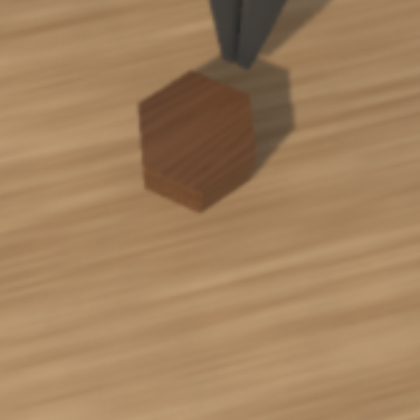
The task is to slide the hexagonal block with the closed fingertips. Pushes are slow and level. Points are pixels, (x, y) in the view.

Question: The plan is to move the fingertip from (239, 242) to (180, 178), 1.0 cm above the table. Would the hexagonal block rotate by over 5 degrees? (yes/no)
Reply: yes
